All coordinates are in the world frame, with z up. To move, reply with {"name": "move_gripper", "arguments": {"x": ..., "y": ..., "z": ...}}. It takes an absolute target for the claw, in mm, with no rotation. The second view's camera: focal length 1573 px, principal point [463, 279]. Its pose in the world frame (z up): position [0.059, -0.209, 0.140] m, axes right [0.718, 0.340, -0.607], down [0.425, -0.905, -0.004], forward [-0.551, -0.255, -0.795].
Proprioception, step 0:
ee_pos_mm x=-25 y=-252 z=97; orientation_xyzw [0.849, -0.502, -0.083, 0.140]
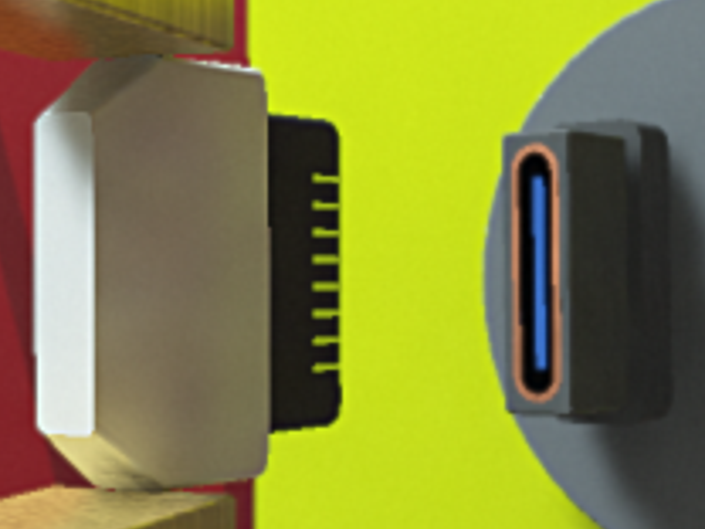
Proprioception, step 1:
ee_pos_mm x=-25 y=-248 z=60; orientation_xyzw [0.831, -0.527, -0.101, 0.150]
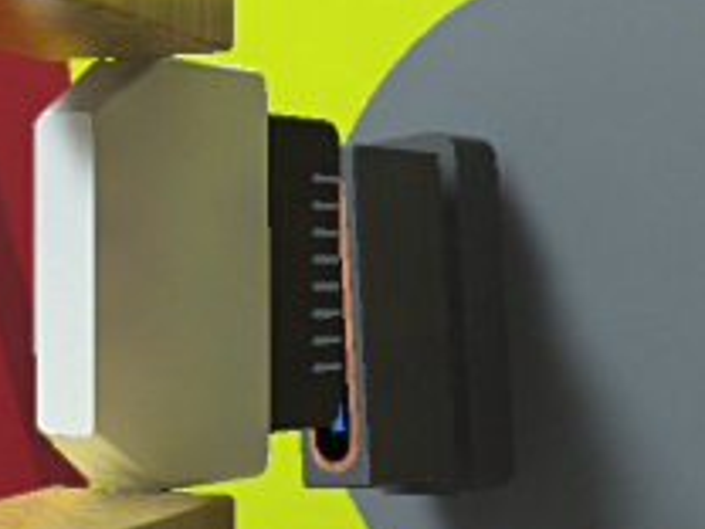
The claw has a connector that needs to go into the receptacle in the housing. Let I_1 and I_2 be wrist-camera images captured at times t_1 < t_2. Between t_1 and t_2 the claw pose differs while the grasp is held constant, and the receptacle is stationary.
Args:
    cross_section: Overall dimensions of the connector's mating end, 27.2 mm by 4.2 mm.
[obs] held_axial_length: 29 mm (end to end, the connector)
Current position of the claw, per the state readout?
x=-25 y=-248 z=60

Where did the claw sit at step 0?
x=-25 y=-252 z=97

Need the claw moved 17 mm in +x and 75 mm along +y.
{"name": "move_gripper", "arguments": {"x": -8, "y": -173, "z": 60}}
